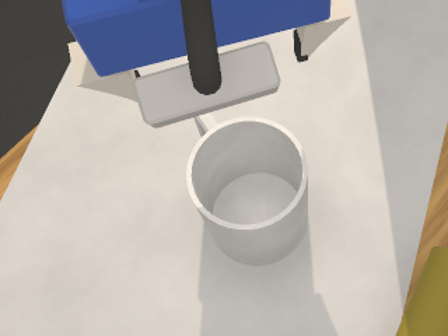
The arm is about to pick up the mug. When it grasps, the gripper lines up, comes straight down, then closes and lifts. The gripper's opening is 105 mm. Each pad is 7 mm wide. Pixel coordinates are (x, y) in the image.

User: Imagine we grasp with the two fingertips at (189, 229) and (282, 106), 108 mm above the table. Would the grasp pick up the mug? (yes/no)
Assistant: no
